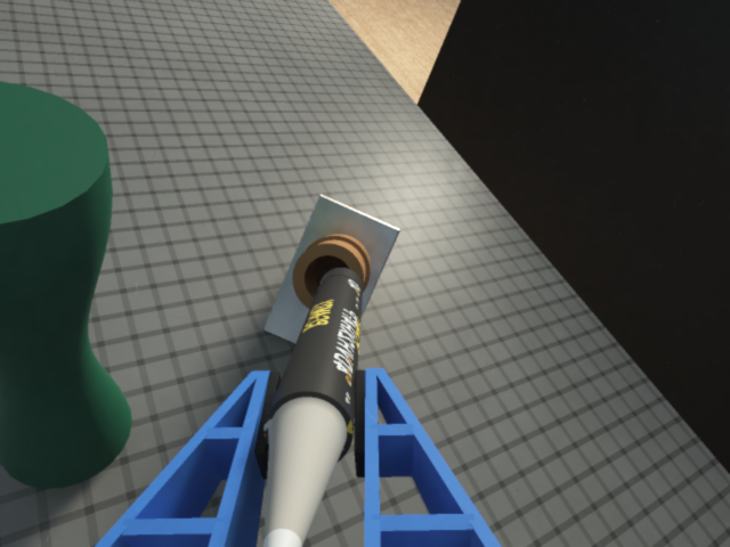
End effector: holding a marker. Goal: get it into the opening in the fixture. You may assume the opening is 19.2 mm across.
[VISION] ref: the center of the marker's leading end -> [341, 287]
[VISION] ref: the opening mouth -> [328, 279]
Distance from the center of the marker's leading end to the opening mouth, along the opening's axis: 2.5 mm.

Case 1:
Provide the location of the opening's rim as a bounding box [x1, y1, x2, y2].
[304, 255, 351, 302]
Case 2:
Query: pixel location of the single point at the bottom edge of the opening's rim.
[328, 302]
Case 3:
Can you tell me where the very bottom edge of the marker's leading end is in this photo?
[341, 305]
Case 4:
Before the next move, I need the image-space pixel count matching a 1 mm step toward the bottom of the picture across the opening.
2.5
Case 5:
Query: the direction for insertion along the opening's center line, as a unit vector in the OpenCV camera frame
[0.03, -0.11, 0.99]
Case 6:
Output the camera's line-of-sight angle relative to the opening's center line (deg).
9°
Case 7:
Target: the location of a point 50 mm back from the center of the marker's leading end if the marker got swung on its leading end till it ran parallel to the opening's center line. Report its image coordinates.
[328, 311]
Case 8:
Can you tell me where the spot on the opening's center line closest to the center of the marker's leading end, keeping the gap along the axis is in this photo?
[327, 279]
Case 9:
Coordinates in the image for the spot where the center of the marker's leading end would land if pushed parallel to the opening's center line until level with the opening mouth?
[341, 287]
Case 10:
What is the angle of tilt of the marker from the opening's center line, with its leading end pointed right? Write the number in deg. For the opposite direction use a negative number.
-1
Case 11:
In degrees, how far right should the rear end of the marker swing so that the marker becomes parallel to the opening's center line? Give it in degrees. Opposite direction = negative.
-1
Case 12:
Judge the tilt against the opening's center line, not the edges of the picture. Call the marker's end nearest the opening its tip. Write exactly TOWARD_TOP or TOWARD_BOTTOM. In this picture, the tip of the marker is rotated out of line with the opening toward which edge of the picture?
TOWARD_TOP
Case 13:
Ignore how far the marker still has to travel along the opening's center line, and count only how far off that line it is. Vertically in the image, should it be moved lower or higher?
Higher
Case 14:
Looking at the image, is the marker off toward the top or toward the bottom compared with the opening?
It's off toward the bottom of the image.
